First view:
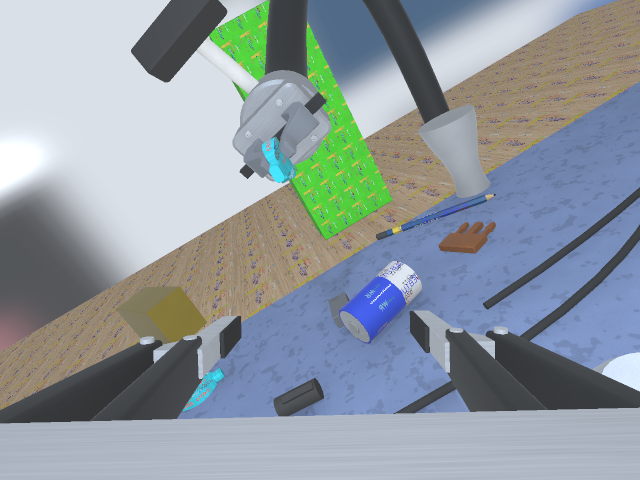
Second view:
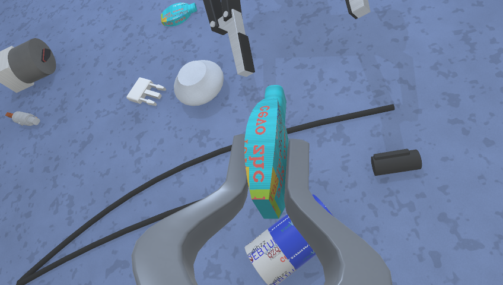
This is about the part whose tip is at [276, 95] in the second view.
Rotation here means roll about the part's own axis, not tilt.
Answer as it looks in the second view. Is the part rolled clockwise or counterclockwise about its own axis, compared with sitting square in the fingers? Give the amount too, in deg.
Counterclockwise, 15°

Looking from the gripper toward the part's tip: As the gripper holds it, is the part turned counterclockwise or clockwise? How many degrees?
Counterclockwise, 15°

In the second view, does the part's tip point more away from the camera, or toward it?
Away
